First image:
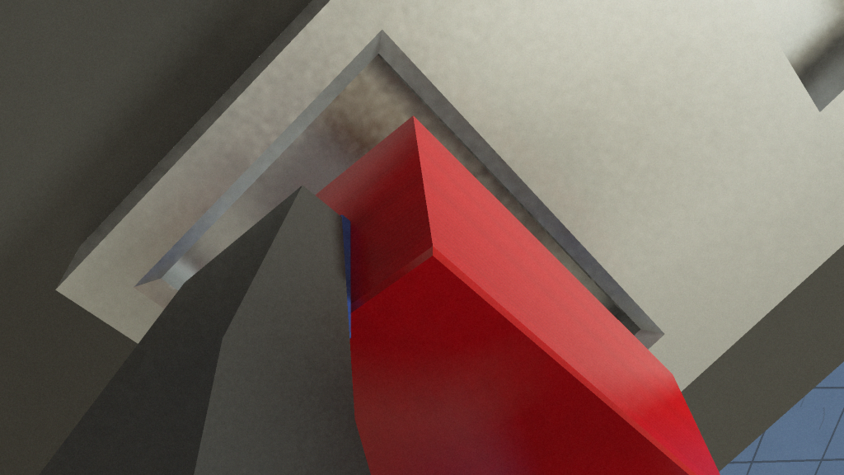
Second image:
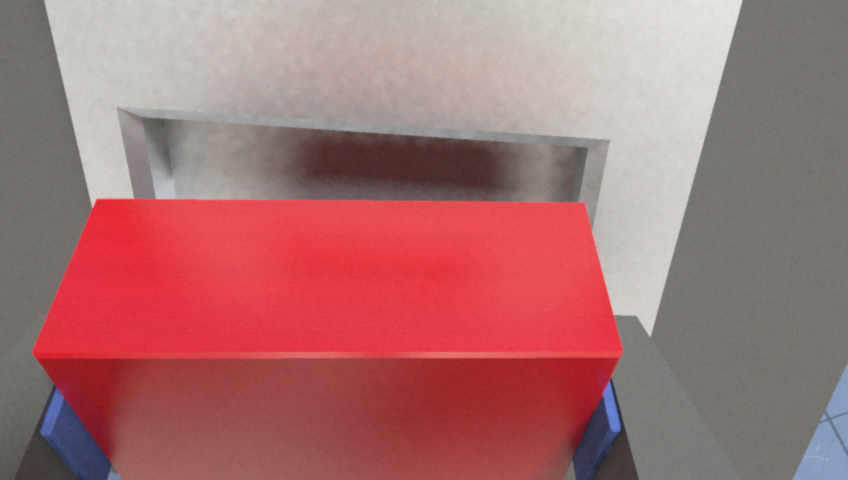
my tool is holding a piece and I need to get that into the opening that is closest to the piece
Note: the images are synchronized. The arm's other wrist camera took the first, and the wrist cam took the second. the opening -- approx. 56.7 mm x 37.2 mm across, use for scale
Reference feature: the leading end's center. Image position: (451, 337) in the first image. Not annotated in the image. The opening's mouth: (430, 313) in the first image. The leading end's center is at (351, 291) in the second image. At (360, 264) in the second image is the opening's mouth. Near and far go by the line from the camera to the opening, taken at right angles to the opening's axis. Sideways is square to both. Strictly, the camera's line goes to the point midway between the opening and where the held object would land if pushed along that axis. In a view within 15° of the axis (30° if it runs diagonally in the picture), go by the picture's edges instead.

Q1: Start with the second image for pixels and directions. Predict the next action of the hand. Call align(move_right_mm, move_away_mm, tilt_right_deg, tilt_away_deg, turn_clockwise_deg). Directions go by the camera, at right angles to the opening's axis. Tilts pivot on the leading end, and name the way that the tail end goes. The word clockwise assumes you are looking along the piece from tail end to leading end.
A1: align(0.2, 0.9, -10, -16, 0)

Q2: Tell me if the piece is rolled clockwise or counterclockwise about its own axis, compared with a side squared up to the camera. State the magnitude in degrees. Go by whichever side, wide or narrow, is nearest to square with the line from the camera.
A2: 4.4° counterclockwise

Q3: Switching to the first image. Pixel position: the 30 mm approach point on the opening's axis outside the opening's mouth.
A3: (510, 464)

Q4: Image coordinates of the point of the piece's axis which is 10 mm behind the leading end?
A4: (462, 404)

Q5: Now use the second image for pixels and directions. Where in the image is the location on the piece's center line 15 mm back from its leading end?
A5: (345, 397)

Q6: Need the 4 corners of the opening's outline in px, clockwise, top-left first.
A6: (134, 122), (590, 153), (548, 383), (176, 352)

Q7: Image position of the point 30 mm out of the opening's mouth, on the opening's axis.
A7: (315, 426)

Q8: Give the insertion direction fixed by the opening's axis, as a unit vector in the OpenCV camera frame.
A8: [0.07, -0.51, 0.86]

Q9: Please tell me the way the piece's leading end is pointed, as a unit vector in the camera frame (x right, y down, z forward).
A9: [-0.03, -0.74, 0.67]

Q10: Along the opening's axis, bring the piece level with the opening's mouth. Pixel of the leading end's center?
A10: (360, 259)

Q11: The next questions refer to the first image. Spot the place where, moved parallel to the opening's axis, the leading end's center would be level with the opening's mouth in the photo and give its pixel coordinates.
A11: (435, 308)

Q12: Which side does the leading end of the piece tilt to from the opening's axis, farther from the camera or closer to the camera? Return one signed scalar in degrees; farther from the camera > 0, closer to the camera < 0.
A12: -11.5

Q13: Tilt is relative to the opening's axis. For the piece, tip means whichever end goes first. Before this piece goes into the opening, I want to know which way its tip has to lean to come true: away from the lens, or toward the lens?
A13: Away from the lens
